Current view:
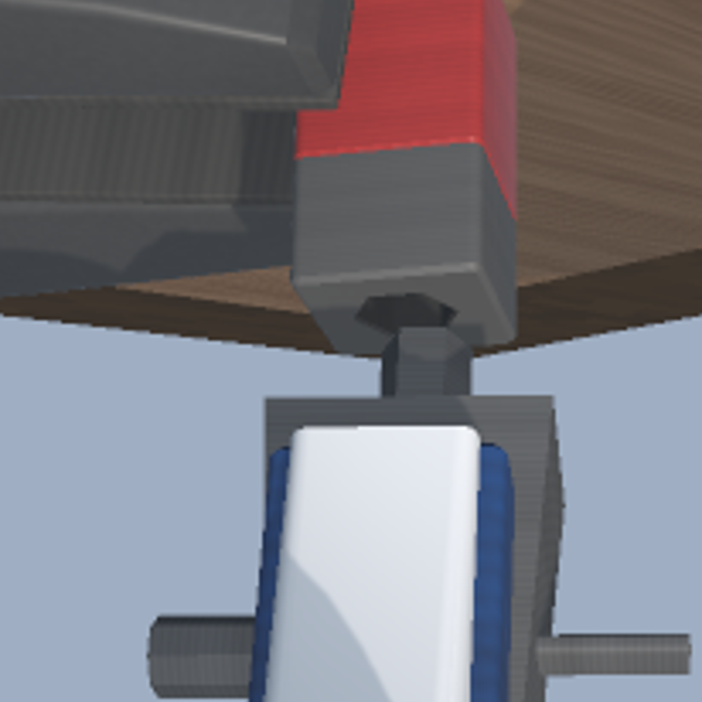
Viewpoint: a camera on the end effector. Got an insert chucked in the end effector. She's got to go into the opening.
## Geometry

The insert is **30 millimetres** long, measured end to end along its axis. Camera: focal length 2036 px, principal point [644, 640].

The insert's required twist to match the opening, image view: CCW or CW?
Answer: CCW
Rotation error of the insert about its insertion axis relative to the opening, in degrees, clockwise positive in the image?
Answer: +7
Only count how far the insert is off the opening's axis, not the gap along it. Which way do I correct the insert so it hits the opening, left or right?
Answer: left
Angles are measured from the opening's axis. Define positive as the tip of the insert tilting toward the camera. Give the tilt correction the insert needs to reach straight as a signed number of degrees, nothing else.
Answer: 8
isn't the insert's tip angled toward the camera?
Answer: no
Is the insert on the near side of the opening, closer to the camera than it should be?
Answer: Yes
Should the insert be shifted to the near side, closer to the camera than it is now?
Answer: No
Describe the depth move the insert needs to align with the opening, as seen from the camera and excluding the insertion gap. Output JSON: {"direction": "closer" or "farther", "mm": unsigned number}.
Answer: {"direction": "farther", "mm": 1.3}
